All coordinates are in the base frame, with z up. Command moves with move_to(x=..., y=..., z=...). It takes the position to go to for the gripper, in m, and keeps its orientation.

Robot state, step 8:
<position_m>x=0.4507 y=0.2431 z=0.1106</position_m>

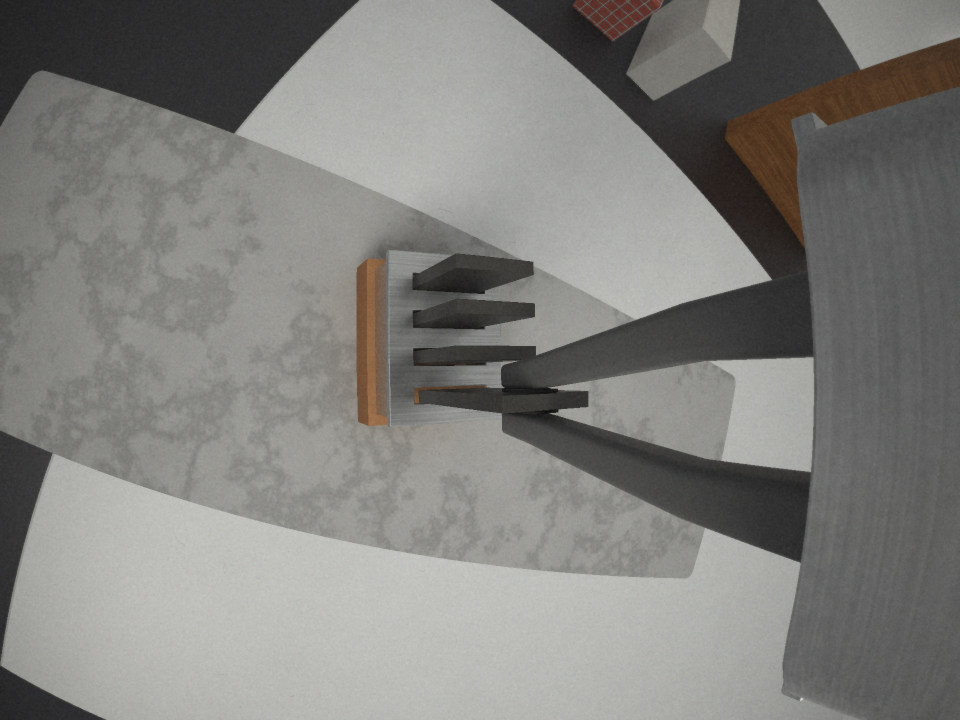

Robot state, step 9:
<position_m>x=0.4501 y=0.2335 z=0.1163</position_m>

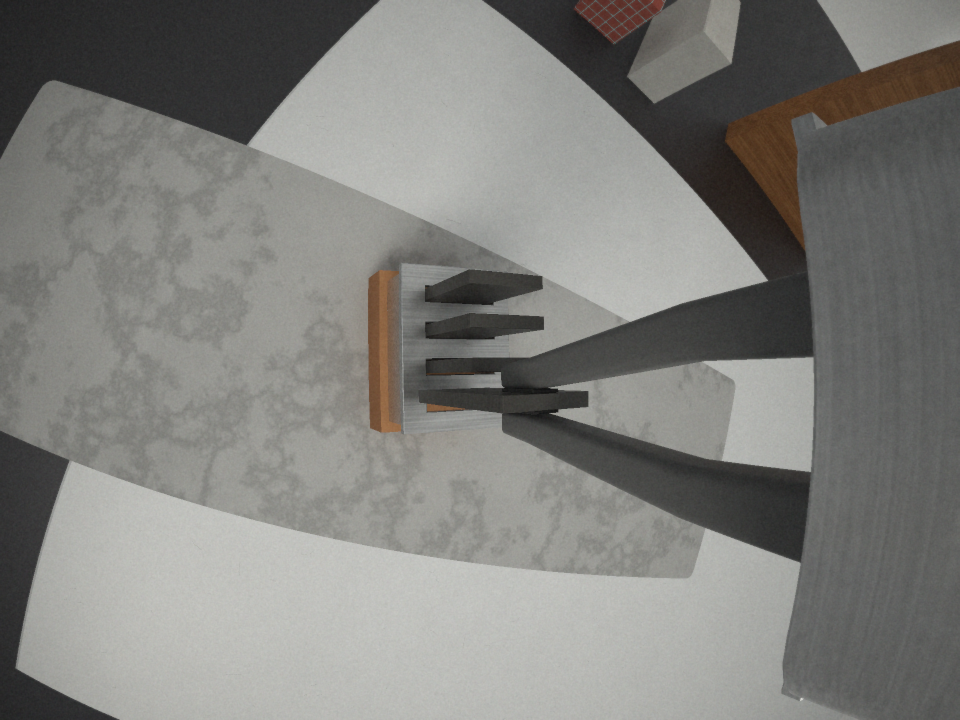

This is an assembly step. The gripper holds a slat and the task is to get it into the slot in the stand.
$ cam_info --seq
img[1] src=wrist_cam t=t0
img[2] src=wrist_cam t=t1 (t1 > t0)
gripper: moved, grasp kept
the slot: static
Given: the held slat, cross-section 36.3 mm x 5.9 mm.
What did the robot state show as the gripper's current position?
x=0.4501 y=0.2335 z=0.1163
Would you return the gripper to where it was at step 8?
move_to(x=0.4507, y=0.2431, z=0.1106)
